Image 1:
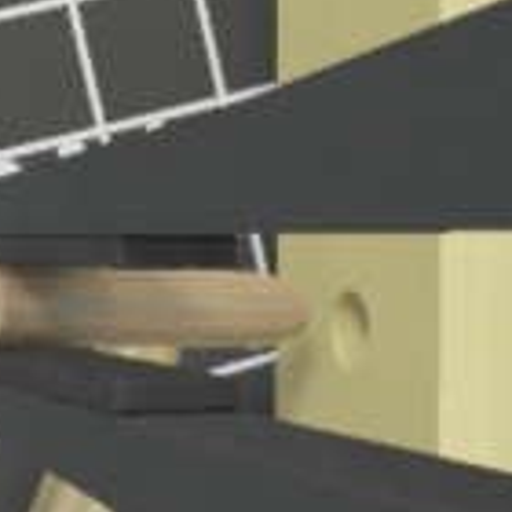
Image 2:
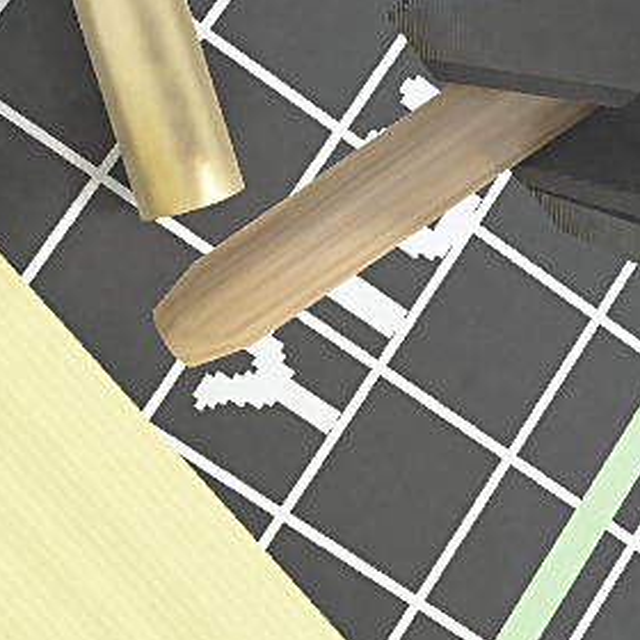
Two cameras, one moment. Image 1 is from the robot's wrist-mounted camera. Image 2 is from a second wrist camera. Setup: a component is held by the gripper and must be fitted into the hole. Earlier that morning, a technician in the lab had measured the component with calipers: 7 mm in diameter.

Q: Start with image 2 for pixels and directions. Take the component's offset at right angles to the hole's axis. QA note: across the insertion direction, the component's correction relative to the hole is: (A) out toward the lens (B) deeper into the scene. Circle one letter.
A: A

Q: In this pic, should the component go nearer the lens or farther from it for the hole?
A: Nearer

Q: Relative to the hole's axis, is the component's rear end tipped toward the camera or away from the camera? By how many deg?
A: 20.7° toward

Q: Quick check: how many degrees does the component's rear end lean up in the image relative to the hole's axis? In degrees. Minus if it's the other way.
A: -7.2

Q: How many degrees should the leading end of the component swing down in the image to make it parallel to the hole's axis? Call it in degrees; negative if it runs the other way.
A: 7.2
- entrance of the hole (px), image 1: [350, 331]
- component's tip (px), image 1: [291, 311]
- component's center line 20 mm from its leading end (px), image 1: [131, 307]
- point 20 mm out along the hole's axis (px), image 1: [150, 334]
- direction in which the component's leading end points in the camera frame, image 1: [0.80, 0.04, 0.59]
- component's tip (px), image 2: [174, 337]
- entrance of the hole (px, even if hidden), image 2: [101, 374]
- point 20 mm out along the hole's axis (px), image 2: [320, 177]
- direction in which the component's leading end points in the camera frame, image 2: [-0.82, 0.57, 0.08]
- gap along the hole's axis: 5 mm
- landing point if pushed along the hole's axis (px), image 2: [115, 390]
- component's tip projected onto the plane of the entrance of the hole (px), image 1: [342, 310]

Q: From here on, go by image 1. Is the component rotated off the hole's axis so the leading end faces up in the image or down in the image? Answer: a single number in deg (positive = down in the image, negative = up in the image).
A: 1.4
